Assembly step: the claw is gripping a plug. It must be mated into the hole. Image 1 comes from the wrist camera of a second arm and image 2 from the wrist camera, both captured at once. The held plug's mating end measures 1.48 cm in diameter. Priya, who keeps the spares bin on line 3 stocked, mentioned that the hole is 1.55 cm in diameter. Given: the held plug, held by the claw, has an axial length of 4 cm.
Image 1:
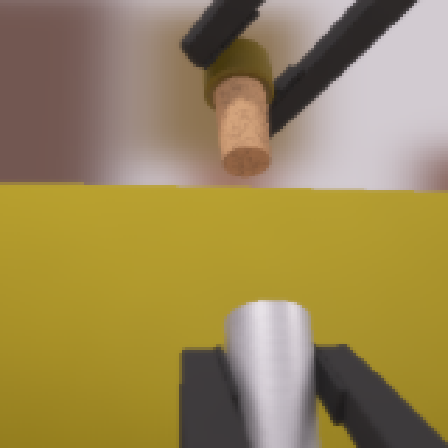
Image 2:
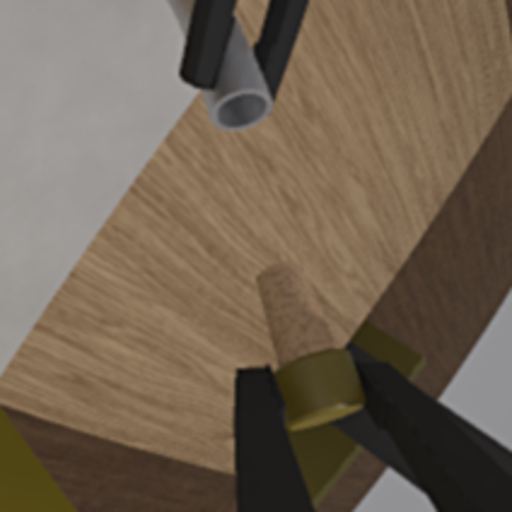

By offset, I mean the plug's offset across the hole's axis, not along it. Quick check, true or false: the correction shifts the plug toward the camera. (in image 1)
True
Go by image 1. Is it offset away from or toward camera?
Away
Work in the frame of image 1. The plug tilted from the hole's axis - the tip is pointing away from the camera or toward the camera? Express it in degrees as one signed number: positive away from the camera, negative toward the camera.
+1
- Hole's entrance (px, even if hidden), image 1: x=267, y=321
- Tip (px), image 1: x=246, y=162
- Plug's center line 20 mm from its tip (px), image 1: x=241, y=108
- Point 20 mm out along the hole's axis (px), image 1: x=262, y=246
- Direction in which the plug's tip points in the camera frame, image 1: [-0.04, 0.82, -0.57]
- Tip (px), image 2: x=279, y=272
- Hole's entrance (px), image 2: x=241, y=111
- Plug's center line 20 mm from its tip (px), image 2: x=302, y=343
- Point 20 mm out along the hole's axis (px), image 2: x=261, y=165
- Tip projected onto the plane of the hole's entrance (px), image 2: x=229, y=122
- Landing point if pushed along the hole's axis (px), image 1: x=257, y=333
